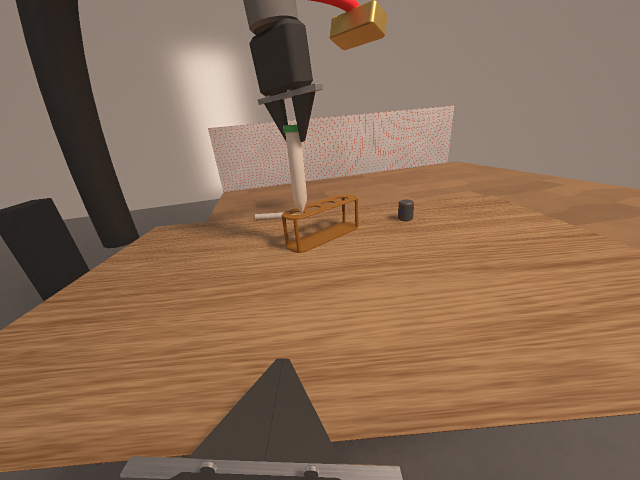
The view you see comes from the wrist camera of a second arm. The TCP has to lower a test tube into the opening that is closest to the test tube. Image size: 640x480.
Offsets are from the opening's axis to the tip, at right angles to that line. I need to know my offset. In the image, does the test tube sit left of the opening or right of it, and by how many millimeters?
Right of it, 5.8 mm
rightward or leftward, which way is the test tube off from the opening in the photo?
rightward
